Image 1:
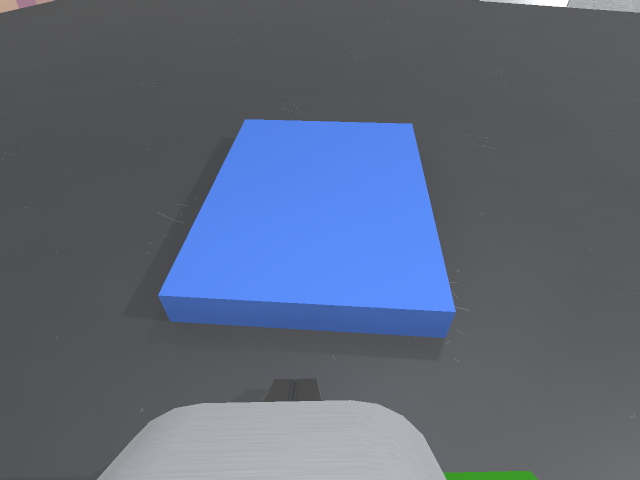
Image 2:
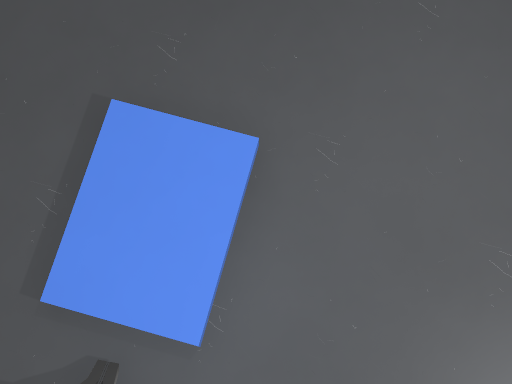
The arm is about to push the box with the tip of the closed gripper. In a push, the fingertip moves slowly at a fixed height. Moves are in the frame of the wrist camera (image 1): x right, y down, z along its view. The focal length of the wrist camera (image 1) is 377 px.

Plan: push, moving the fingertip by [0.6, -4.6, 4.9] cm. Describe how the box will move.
It slides along with almost no turn.
